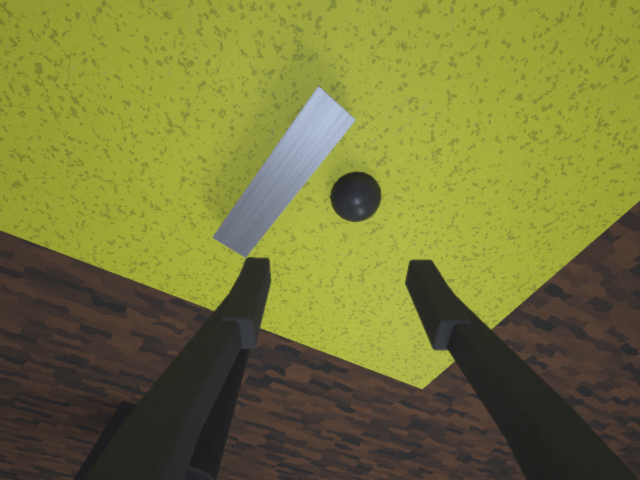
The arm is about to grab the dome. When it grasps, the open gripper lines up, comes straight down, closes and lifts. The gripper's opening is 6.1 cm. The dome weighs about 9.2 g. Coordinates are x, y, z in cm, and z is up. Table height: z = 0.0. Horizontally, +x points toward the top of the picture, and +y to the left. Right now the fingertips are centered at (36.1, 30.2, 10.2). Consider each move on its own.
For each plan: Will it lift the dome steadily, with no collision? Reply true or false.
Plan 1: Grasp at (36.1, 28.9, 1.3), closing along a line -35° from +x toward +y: false
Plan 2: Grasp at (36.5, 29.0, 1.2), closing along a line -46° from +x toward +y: false
